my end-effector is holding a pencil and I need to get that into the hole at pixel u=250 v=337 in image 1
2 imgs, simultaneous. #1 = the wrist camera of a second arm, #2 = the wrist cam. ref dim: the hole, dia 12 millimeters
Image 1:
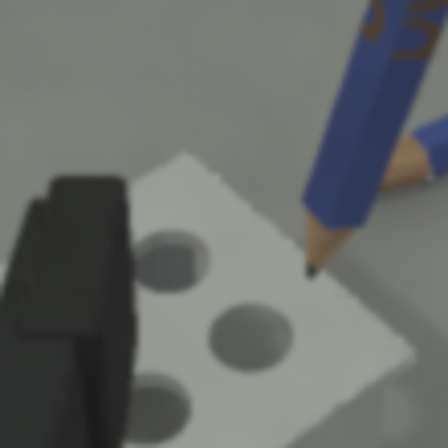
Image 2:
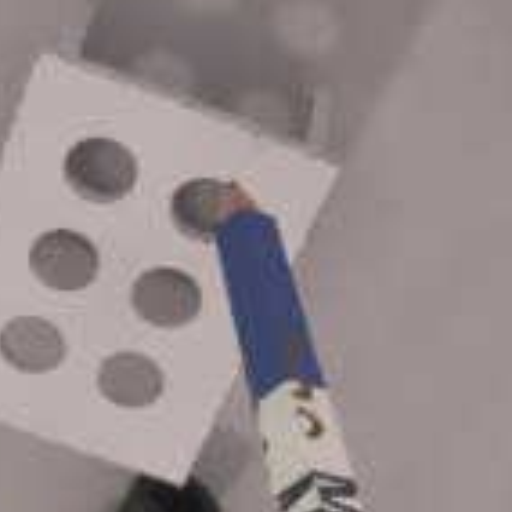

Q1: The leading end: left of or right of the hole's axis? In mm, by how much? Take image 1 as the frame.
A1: Right, 8.3 mm
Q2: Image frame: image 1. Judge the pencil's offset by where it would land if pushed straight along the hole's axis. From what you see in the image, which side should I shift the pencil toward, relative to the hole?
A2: The left
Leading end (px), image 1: (309, 276)
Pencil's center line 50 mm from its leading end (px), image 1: (398, 38)
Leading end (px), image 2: (232, 182)
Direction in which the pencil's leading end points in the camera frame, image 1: [-0.21, 0.60, 0.77]
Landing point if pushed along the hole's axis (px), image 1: (309, 305)
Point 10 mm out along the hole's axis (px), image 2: (198, 241)
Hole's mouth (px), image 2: (206, 210)
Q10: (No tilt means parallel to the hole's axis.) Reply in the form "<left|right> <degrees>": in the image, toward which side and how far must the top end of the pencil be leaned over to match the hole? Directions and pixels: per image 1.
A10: left 11.3
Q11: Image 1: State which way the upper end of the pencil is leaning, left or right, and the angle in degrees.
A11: Right, 11.3 degrees
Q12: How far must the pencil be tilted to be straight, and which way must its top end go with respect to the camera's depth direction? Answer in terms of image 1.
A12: 4.8 degrees, top end away from the camera
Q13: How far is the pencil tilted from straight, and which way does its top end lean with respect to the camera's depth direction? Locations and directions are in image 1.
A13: 4.8 degrees, top end toward the camera
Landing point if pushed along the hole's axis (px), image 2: (236, 163)
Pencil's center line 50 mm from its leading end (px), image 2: (278, 356)
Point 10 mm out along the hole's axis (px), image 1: (249, 292)
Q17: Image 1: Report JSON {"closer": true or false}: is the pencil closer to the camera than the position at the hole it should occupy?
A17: {"closer": false}
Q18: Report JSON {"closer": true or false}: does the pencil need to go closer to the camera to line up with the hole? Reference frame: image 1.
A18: {"closer": true}
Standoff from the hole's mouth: 6.5 mm
